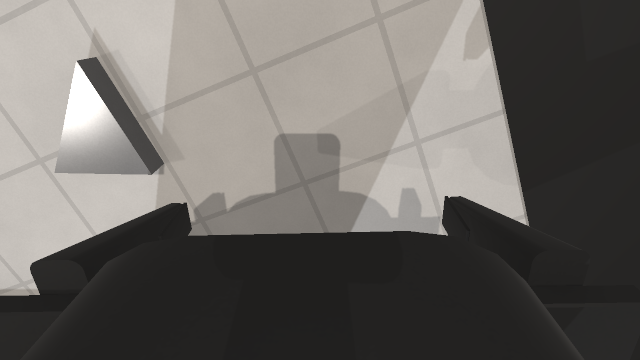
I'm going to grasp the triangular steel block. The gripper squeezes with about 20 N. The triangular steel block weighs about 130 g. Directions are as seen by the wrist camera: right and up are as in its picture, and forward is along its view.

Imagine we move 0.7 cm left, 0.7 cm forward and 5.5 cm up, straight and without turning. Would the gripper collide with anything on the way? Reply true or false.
false

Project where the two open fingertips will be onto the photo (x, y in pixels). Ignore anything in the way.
(177, 67) and (417, 59)

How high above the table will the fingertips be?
3.0 cm
